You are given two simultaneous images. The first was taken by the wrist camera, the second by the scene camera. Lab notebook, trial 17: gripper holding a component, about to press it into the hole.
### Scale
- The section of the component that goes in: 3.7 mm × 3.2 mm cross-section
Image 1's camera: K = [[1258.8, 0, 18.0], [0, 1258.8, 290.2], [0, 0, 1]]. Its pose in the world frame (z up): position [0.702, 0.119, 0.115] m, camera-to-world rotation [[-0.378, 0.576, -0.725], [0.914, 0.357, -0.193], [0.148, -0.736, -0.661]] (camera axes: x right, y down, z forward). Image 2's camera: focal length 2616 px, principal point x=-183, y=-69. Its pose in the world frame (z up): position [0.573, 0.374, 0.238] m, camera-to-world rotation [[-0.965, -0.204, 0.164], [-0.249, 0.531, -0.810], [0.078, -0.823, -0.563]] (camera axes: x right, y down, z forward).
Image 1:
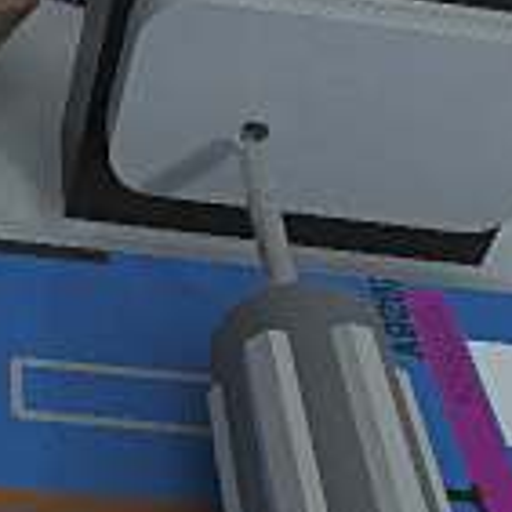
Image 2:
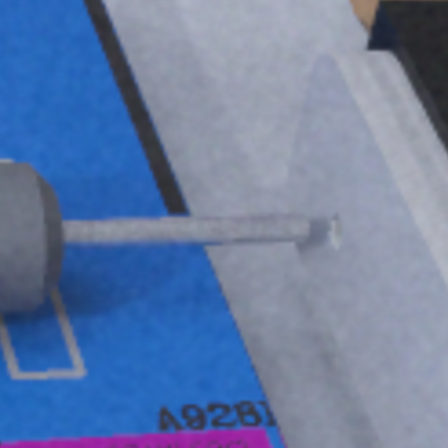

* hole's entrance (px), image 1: x=253, y=135
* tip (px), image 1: x=250, y=150
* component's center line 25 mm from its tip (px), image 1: x=279, y=276
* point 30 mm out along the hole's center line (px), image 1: x=289, y=284
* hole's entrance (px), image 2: x=336, y=231
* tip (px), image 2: x=306, y=227
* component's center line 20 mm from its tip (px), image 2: x=154, y=232
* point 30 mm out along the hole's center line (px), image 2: x=107, y=239
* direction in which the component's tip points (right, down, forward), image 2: [0.99, -0.01, 0.16]
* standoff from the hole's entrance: 3.7 mm
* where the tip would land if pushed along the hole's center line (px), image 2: x=334, y=226
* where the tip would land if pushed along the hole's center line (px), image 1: x=246, y=134
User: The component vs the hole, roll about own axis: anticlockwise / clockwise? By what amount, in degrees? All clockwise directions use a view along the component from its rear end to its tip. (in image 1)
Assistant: Can't tell exactly from this view: probably between 3° clockwise and 27° anticlockwise. A closer look or another angle would help.
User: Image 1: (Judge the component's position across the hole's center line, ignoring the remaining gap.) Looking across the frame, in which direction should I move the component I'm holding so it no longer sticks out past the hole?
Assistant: To the right.
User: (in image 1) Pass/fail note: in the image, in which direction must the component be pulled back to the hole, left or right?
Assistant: Right
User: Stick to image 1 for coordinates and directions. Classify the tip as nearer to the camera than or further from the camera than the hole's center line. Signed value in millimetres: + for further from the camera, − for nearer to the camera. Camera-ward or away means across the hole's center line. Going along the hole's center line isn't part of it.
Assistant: -0.4
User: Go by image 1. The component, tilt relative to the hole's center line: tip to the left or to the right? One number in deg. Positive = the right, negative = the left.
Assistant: 0
